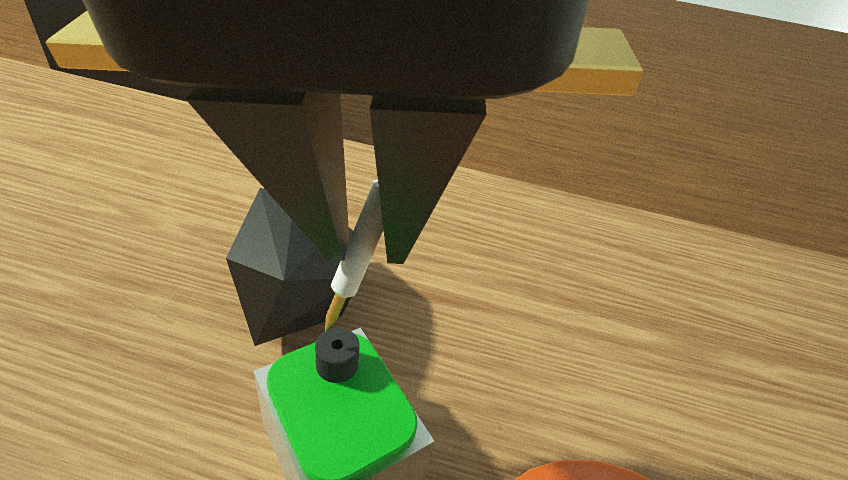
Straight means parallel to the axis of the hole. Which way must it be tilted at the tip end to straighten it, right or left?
right
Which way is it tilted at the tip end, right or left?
left
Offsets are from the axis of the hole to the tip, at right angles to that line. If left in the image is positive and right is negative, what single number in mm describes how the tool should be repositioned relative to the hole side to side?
-4 mm
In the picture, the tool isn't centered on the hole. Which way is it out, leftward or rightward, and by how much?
Leftward, 4 mm
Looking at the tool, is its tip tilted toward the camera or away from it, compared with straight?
toward
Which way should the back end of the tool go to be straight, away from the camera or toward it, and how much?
Toward the camera, 16 degrees.
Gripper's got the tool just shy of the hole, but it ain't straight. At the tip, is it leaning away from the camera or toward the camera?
Toward
